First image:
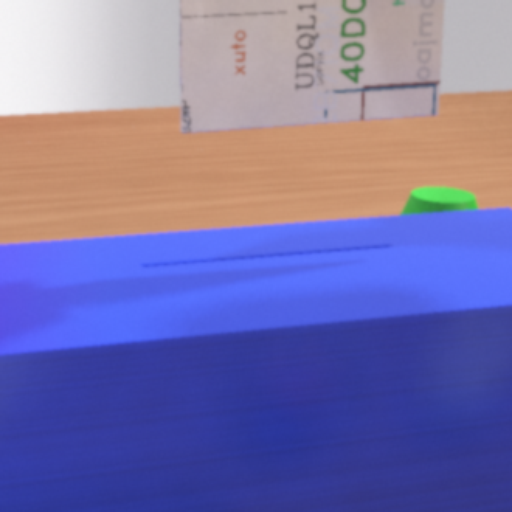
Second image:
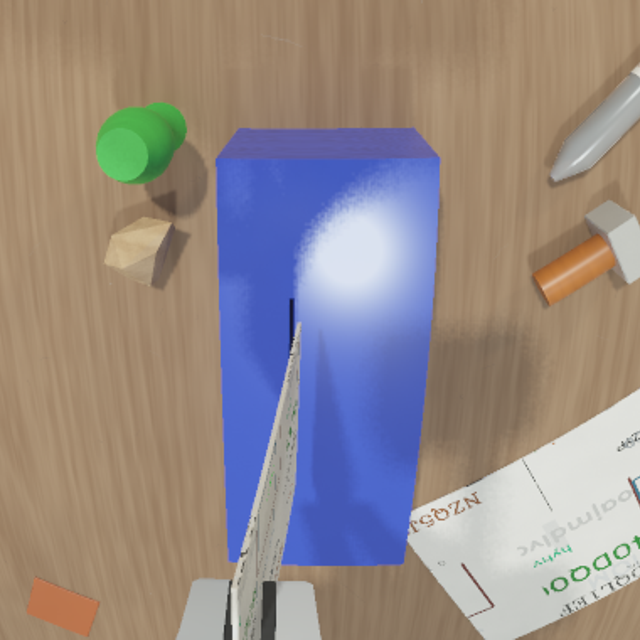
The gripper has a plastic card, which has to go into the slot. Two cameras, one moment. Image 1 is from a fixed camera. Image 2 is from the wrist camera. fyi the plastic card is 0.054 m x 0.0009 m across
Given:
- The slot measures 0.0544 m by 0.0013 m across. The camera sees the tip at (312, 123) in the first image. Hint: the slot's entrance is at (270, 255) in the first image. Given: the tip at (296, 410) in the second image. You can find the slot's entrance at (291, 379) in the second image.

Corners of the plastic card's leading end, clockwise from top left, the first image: (187, 132), (429, 115), (432, 115), (189, 133)
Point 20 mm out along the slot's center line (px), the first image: (276, 156)
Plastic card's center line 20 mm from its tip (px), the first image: (315, 16)
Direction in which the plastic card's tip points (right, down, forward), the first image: [0.02, 0.93, 0.36]
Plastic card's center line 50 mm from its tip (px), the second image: (269, 543)
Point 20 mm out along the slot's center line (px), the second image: (287, 415)
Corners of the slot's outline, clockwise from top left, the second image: (289, 302), (294, 302), (292, 447), (288, 447)
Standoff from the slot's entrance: 26.7 mm
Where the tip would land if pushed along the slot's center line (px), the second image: (300, 362)
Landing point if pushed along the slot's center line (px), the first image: (303, 256)
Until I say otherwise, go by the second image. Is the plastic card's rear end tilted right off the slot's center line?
No
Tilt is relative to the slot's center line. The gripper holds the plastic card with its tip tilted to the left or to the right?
The tip is tilted to the right.
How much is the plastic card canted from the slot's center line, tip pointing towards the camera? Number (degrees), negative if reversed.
1
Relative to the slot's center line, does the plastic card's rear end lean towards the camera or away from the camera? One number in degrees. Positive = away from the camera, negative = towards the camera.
1
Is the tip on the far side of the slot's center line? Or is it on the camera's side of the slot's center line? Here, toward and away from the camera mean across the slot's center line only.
Camera's side
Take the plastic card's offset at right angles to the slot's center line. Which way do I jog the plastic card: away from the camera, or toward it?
away
